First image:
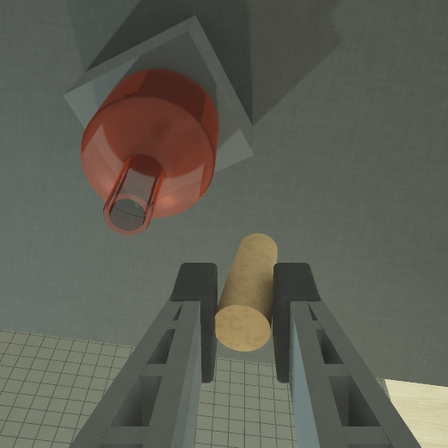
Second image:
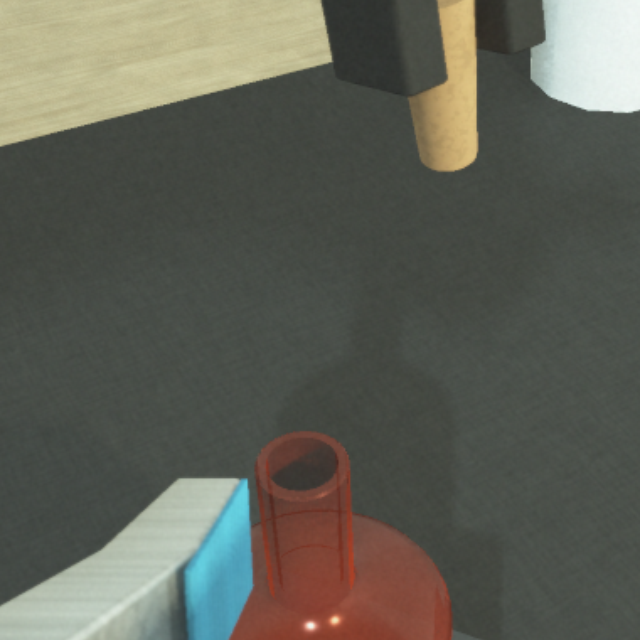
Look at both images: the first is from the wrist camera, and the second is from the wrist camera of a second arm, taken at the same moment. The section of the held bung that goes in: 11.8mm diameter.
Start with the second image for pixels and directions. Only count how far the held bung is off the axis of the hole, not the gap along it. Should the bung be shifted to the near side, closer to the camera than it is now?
Yes
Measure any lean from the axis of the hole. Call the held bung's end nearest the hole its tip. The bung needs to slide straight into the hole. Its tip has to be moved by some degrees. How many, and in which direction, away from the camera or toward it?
5 degrees, toward the camera.
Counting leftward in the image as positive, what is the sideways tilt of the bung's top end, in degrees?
7°
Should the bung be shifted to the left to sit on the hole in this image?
Yes
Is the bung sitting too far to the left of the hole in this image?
No
